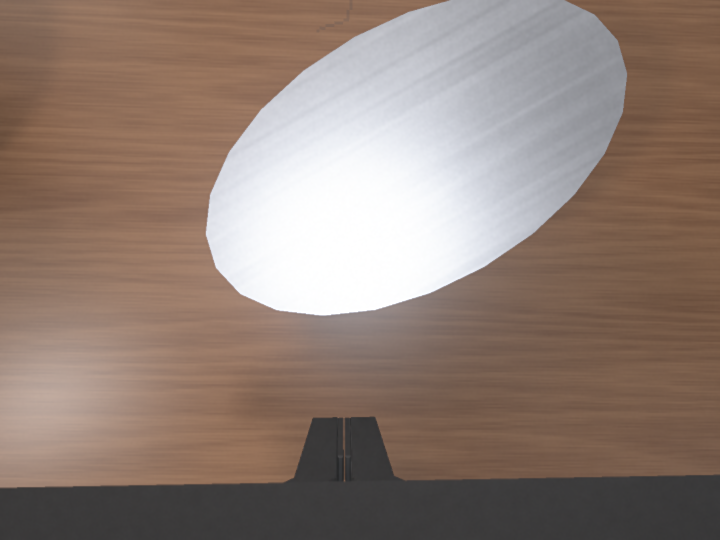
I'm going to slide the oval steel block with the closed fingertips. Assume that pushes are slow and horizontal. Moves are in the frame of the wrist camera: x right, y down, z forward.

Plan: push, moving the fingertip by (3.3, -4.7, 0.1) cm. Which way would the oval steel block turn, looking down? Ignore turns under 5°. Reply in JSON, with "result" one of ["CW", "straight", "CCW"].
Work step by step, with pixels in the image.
The push goes from (344, 443) to (488, 234).
In the image, it goes mostly up.
The center of mass is at (405, 173). Projected to the push's height, it's at (402, 178).
The push's line passes right of the center of mass.
Pushing up, right of the center of mass, turns it counterclockwise.
Answer: {"result": "CCW"}
